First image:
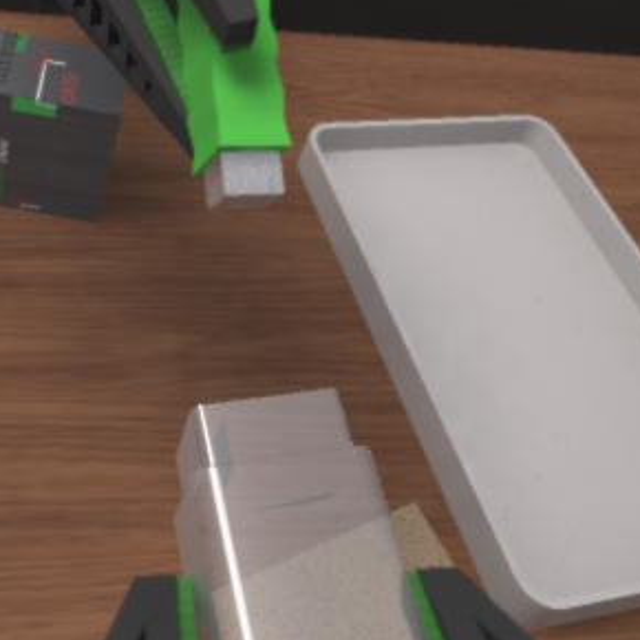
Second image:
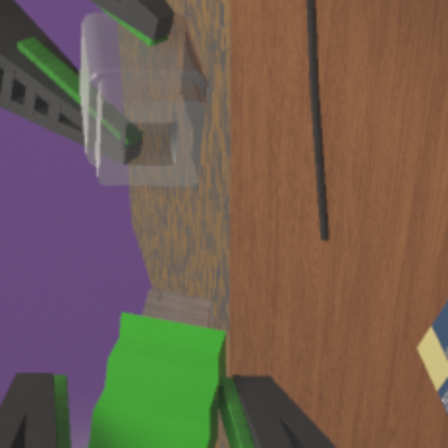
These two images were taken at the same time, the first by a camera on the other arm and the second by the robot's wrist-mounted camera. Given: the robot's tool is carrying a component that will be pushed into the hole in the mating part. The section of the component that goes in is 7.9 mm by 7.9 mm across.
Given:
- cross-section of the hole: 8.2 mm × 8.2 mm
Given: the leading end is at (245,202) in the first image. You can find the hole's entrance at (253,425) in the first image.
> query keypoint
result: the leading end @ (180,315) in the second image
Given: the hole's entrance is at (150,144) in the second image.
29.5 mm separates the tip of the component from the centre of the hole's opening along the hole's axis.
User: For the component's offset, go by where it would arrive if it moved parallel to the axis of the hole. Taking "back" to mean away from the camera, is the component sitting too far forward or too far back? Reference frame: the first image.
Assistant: too far back
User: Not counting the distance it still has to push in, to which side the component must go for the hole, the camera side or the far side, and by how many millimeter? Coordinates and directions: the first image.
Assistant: To the camera side, 2.2 mm.
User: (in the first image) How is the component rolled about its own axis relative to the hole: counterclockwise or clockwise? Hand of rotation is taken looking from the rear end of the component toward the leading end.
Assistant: Counterclockwise
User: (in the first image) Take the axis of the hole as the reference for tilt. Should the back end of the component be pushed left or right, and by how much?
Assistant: Left, 7°
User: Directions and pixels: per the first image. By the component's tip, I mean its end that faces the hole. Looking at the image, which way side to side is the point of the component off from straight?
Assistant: Left
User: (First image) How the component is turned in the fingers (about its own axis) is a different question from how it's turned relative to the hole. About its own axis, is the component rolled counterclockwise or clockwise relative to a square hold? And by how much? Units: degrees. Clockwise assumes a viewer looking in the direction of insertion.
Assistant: Counterclockwise, 6°
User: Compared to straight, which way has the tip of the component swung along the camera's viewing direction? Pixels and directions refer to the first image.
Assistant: Away from the camera
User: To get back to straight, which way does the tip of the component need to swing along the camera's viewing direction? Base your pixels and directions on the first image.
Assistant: Toward the camera
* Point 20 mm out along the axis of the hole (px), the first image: (216,268)
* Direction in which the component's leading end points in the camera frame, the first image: [0.08, 0.94, -0.32]
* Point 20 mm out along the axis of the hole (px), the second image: (169,229)
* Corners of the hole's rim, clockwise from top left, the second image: (126,122), (178,122), (174,165), (123,165)
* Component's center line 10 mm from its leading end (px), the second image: (167,377)
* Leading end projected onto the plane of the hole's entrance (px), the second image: (151,175)
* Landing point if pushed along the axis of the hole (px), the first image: (304,420)
